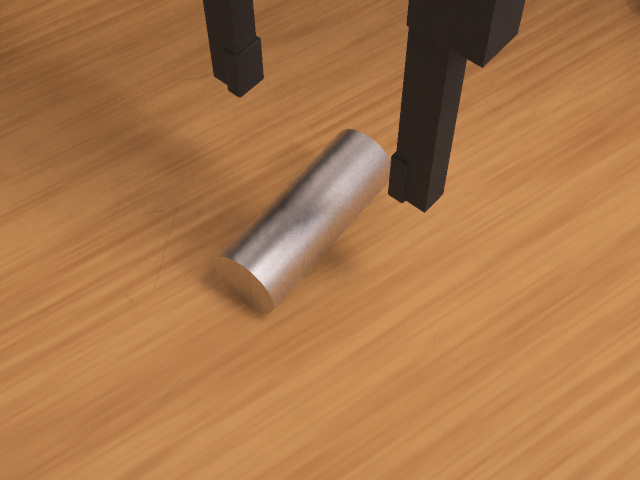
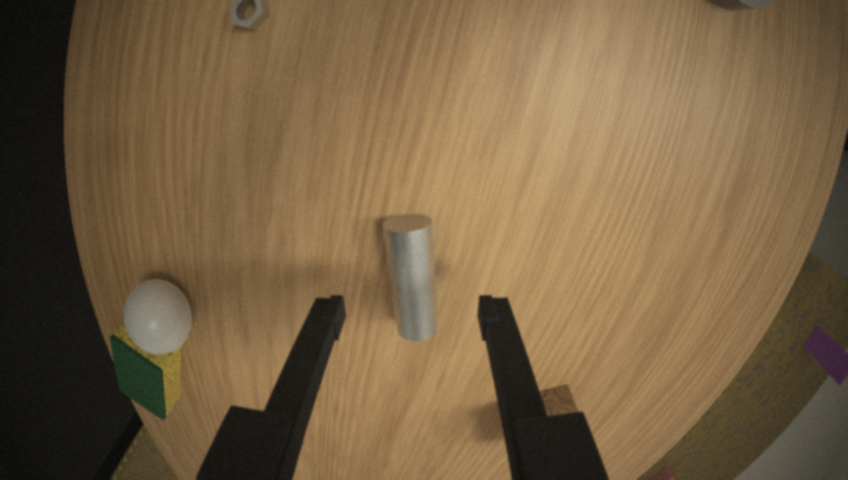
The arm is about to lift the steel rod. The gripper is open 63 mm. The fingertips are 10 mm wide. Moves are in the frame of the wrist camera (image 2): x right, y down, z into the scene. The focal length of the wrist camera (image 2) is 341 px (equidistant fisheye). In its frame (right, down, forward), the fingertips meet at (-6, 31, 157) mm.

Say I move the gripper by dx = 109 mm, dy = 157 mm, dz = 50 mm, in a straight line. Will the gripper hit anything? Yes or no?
No
